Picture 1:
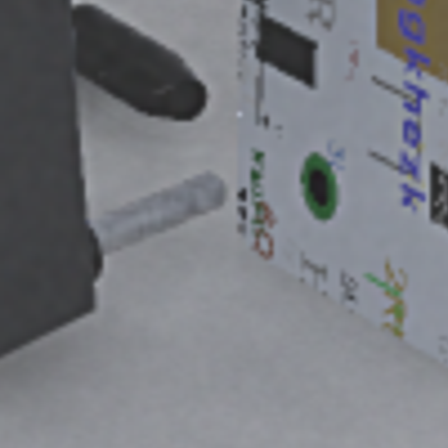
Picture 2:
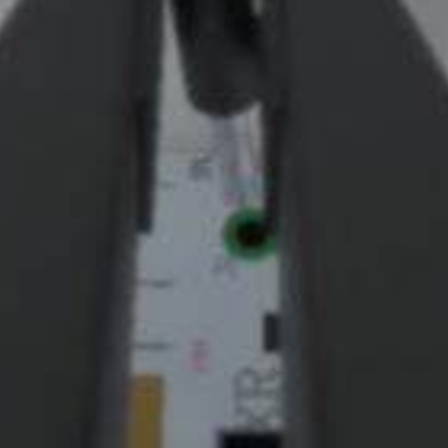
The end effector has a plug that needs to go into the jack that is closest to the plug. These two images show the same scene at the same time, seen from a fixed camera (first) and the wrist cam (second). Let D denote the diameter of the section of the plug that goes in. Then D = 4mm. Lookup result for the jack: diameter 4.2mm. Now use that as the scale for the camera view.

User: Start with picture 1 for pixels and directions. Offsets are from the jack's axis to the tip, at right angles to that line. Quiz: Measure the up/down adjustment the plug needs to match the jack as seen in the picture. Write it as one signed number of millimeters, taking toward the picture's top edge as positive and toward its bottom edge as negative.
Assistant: -1.9 mm
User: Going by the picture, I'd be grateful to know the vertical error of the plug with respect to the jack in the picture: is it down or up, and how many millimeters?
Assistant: Up, 1.9 mm
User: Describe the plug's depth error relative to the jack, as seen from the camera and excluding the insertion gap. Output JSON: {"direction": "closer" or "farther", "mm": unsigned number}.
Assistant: {"direction": "closer", "mm": 2.5}
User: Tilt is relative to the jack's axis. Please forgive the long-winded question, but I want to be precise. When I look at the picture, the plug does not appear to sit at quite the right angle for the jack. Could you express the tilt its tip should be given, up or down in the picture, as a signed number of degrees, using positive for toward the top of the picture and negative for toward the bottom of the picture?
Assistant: -10°
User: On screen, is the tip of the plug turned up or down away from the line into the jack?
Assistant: up
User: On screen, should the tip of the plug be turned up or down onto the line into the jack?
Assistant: down
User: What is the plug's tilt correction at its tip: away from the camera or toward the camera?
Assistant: The tip needs 3° toward the camera.
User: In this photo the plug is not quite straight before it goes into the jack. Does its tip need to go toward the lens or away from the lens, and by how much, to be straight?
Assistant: Toward the lens, 3°
